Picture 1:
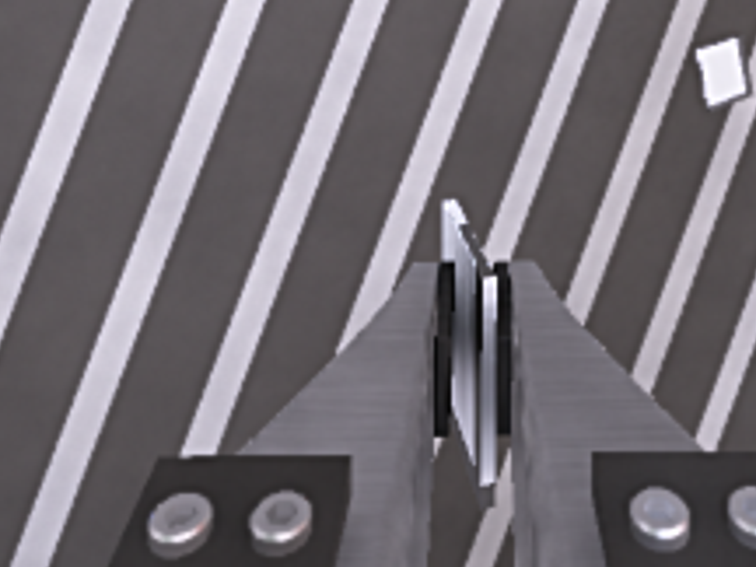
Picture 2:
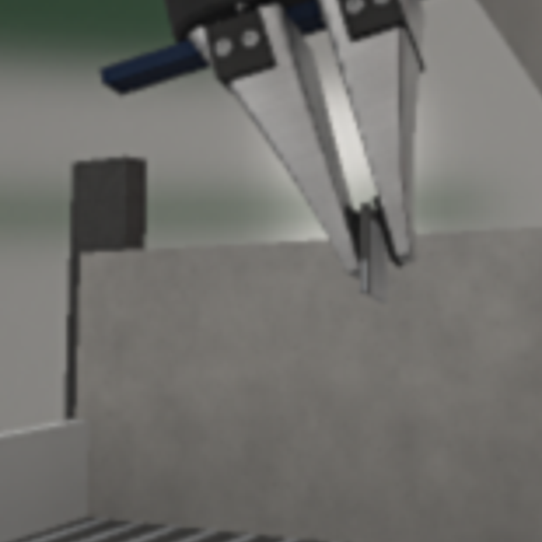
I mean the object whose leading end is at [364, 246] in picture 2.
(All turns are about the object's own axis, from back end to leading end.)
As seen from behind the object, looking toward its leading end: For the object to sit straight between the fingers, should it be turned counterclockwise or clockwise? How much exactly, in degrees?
15° clockwise

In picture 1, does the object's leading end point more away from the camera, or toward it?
Away

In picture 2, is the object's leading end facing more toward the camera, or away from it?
Toward
